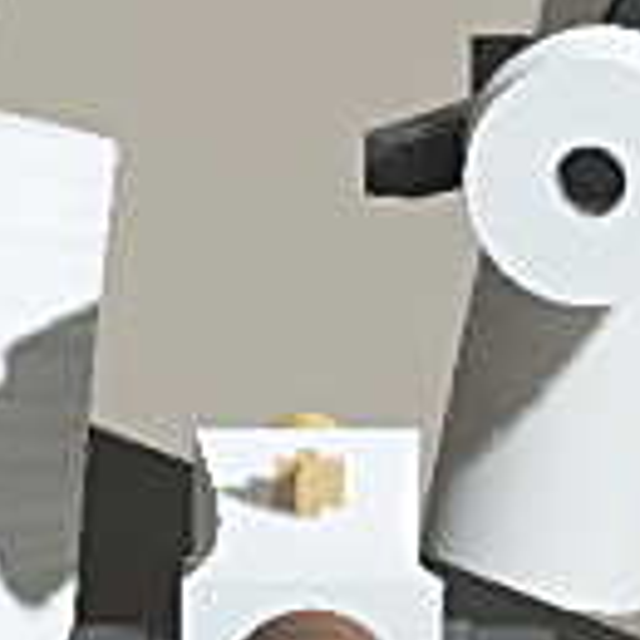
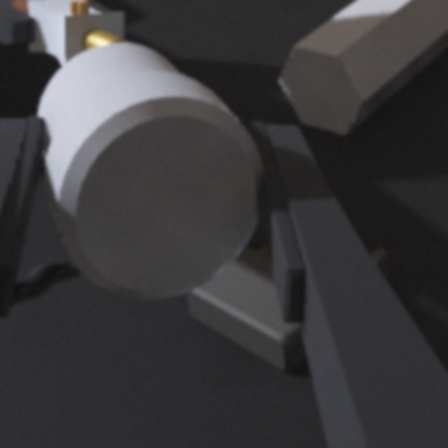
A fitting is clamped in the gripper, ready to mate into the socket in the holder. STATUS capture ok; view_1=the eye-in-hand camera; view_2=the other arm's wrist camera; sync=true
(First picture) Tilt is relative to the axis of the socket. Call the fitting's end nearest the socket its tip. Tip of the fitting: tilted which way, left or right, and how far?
8° to the left
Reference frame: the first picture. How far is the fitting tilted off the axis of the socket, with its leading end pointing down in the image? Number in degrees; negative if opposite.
-7
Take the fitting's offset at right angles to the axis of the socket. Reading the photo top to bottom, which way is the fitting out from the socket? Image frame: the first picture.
Toward the bottom
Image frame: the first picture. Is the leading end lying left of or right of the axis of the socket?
left
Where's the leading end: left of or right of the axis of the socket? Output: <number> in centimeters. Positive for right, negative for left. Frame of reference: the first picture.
-1.38
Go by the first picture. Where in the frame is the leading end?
(303, 454)
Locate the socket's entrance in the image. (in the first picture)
(589, 181)
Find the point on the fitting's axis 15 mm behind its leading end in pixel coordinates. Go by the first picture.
(306, 546)
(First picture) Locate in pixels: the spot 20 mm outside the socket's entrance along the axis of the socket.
(578, 208)
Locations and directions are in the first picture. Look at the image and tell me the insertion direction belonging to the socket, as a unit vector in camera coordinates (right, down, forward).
[0.14, -0.03, 0.99]
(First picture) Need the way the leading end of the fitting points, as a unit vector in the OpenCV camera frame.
[-0.01, -0.15, 0.99]
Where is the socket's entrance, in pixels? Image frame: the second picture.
(114, 117)
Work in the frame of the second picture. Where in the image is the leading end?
(119, 53)
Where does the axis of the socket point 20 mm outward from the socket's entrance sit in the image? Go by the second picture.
(82, 64)
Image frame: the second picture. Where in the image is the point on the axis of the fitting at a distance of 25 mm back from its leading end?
(71, 30)
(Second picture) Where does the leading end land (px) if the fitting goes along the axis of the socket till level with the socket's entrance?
(219, 192)
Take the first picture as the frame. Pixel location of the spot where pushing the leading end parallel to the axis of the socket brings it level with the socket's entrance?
(404, 317)
